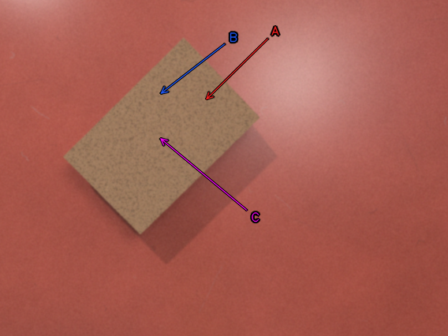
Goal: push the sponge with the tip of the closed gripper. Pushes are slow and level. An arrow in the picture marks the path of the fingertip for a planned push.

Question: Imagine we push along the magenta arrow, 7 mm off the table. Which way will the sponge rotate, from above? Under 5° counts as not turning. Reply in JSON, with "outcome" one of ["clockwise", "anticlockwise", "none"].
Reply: {"outcome": "none"}
